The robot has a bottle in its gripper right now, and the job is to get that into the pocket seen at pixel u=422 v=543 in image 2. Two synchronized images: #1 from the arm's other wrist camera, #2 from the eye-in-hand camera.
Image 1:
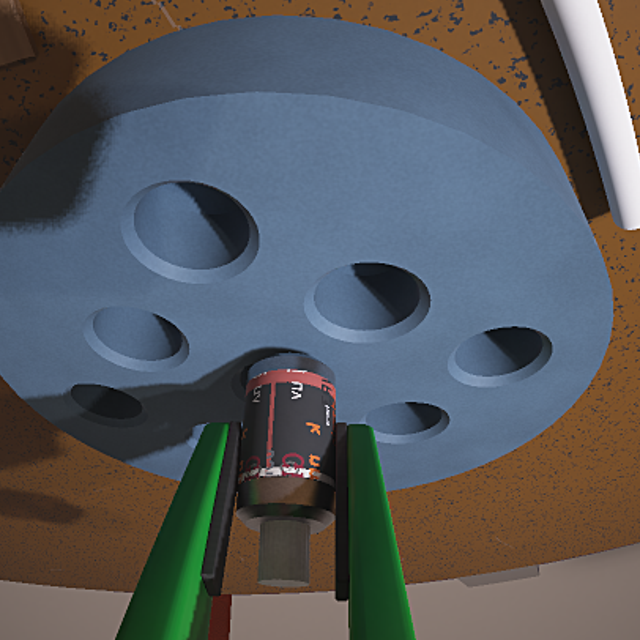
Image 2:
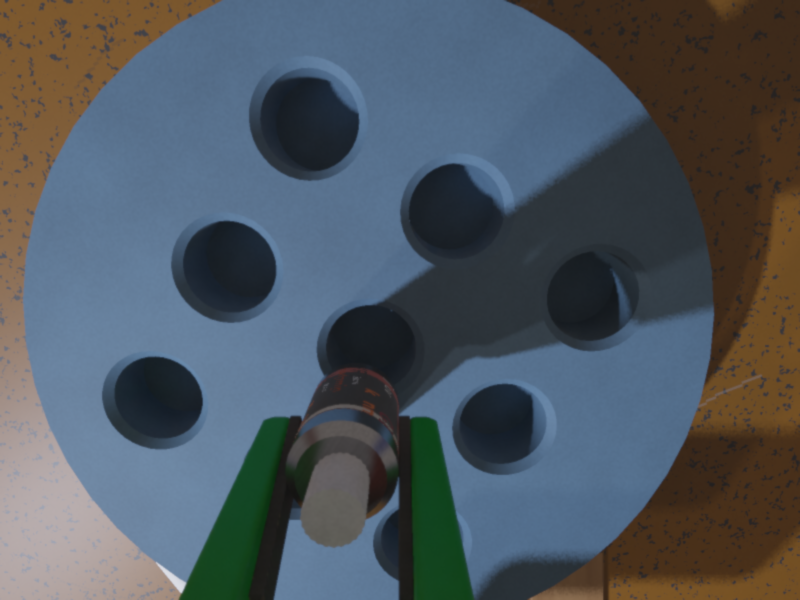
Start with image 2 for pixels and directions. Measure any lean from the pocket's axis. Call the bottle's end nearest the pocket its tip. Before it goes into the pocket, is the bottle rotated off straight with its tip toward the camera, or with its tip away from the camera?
It's rotated with its tip away from the camera.

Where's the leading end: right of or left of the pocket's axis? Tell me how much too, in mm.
17.6 mm left

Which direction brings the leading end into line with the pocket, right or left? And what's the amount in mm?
17.6 mm right

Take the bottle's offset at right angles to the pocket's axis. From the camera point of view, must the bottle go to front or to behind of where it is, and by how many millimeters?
To behind, 40.9 mm

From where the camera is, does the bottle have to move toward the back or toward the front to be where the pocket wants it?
back
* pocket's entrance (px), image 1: [189, 236]
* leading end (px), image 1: [291, 371]
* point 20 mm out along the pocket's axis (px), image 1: [167, 324]
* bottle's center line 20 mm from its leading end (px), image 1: [288, 450]
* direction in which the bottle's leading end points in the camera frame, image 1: [0.00, -0.80, 0.60]
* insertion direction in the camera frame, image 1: [0.00, -0.78, 0.63]
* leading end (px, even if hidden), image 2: [356, 400]
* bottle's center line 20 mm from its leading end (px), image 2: [349, 437]
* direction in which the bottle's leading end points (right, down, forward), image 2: [0.00, -0.20, 0.98]
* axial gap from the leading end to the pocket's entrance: 2.3 mm
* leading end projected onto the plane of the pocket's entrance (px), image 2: [357, 397]
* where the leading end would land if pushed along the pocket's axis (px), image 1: [292, 363]
